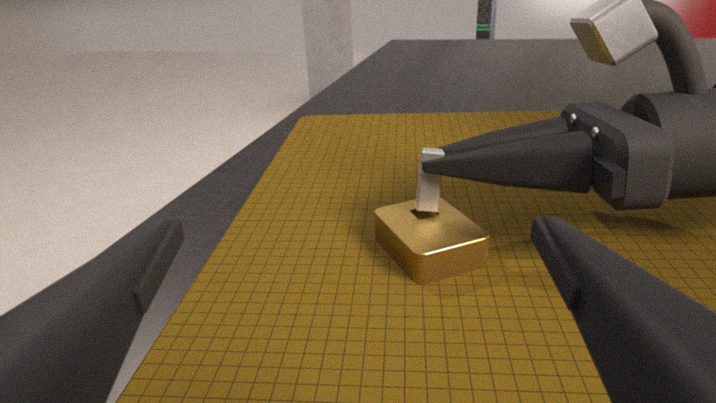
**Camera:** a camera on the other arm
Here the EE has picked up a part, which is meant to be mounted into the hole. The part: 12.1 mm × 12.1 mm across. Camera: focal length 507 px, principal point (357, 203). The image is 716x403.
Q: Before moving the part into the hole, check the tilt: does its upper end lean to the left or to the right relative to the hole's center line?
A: Right
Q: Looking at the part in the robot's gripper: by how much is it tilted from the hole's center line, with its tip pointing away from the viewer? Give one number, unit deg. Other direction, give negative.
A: -10
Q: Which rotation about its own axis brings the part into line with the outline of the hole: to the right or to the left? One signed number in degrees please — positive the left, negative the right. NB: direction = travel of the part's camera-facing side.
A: -26
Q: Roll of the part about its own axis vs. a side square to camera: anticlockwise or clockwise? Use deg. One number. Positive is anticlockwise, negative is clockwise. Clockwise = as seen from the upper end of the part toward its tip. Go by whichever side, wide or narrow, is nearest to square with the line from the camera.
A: 5
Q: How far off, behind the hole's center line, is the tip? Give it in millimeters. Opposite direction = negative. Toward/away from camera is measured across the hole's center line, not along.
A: 1.3
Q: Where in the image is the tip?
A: (426, 209)
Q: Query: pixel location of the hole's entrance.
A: (424, 212)
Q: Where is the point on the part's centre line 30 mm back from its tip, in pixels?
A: (432, 157)
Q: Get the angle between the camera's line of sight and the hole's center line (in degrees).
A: 63 degrees
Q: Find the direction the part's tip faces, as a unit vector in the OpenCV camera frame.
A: [-0.07, 0.95, 0.29]
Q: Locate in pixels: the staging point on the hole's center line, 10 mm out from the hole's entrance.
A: (424, 196)
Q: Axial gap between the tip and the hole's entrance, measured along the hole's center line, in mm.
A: 1.5 mm
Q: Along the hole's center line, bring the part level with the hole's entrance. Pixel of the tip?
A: (425, 211)
